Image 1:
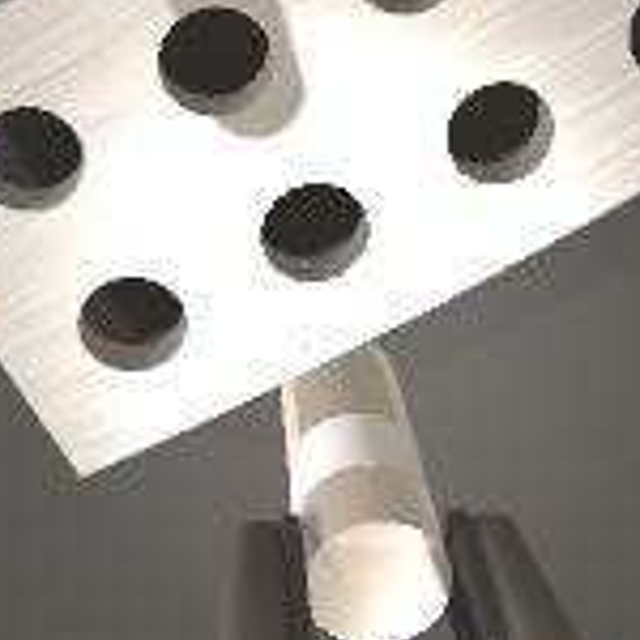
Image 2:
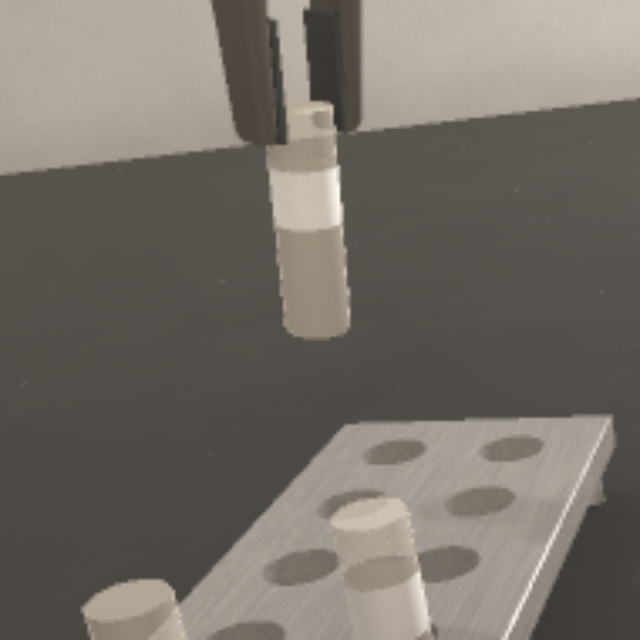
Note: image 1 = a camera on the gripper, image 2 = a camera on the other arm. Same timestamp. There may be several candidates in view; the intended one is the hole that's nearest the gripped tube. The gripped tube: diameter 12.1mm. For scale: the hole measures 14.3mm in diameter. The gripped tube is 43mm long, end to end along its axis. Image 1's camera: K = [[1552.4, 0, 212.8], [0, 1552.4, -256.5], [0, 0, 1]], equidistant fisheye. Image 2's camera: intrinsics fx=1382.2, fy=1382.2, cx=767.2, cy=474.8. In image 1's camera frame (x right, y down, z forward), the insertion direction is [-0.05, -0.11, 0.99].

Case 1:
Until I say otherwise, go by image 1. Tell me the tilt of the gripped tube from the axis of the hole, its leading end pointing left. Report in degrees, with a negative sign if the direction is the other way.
-1.2
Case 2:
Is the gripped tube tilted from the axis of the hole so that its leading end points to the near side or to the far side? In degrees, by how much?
6.6° to the far side
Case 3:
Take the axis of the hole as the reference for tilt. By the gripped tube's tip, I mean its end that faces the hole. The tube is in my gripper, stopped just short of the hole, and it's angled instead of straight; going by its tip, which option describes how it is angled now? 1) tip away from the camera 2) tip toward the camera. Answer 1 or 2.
1
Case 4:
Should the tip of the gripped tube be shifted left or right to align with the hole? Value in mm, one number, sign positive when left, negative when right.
-1.9
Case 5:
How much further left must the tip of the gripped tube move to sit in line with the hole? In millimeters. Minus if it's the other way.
-1.9
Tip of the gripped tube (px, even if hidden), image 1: [337, 382]
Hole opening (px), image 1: [315, 233]
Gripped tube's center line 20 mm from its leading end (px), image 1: [353, 464]
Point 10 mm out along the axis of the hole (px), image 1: [324, 266]
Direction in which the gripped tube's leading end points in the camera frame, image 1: [0.00, 0.00, 1.00]
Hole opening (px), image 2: [351, 504]
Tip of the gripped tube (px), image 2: [318, 329]
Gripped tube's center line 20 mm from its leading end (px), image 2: [309, 228]
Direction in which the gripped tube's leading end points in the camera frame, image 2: [-0.05, 0.90, 0.43]
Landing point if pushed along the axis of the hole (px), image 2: [354, 500]
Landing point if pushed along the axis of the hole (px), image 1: [302, 242]
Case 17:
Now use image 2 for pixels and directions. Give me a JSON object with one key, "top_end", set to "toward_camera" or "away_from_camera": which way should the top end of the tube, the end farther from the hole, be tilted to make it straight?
{"top_end": "away_from_camera"}
